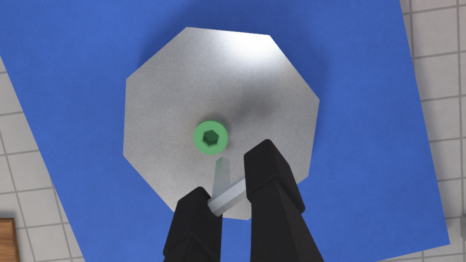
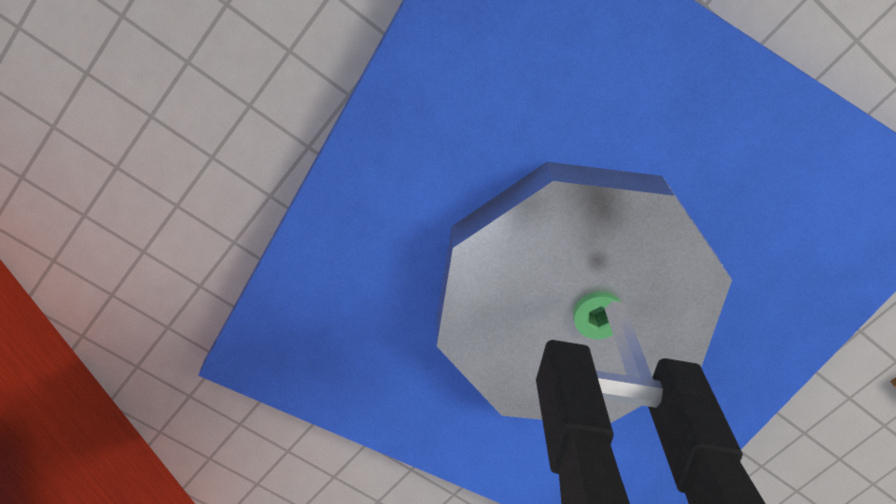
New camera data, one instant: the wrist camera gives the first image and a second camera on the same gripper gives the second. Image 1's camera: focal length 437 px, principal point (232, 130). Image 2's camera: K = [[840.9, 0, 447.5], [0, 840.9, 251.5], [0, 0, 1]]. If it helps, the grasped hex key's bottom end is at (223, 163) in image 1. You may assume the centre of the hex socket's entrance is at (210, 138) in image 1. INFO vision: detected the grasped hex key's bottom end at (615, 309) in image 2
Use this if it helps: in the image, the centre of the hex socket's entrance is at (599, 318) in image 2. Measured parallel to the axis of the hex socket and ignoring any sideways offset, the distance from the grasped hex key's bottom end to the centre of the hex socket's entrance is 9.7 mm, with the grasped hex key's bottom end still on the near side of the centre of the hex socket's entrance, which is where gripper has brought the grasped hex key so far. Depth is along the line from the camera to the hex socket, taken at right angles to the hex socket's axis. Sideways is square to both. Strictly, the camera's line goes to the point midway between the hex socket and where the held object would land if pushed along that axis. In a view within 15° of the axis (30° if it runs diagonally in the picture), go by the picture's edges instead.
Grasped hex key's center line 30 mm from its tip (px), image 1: (221, 195)
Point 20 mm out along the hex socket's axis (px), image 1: (204, 152)
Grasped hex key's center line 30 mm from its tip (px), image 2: (639, 378)
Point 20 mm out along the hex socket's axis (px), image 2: (614, 363)
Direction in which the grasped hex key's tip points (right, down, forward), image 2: [0.00, -0.44, 0.90]
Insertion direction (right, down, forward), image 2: [-0.02, -0.48, 0.88]
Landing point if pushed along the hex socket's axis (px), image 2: (608, 289)
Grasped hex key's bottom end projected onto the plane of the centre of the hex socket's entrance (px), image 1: (225, 155)

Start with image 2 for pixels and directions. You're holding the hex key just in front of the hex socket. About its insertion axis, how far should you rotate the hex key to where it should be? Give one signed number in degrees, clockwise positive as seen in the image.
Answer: +20°

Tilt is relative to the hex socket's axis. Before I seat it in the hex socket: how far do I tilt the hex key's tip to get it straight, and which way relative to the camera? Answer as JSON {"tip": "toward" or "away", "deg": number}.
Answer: {"tip": "toward", "deg": 3}

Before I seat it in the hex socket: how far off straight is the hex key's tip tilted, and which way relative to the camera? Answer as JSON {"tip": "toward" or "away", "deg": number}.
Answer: {"tip": "away", "deg": 3}

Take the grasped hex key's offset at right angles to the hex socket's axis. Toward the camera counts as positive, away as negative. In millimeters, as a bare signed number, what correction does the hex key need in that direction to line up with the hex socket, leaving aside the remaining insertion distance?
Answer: -8

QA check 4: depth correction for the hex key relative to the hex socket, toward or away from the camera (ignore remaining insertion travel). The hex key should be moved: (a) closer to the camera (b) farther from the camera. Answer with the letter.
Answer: b

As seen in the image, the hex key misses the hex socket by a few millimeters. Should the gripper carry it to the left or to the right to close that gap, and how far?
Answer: To the left, 4 mm

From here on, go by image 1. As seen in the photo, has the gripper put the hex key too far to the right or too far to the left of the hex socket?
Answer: It has put it too far to the right.
